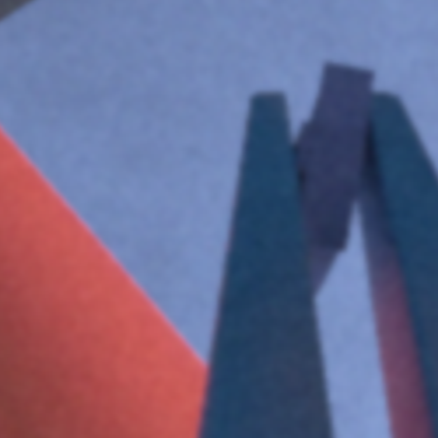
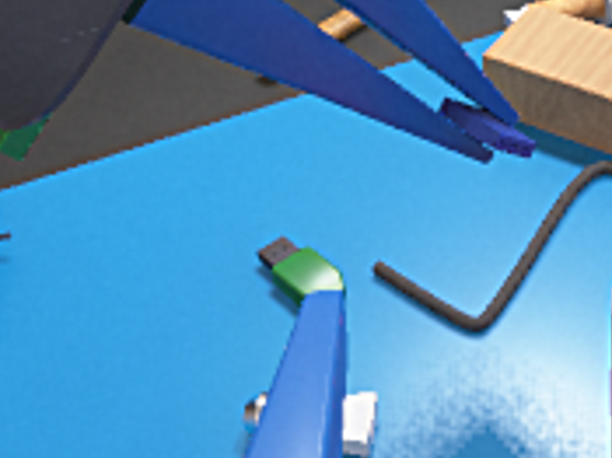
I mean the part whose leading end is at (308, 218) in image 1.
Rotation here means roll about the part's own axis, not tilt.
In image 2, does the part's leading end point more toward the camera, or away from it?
Toward
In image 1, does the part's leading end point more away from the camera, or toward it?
Away
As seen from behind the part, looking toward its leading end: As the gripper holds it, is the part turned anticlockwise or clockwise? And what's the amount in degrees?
Clockwise, 12°
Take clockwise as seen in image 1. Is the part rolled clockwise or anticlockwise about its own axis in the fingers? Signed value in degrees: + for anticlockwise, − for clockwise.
-12
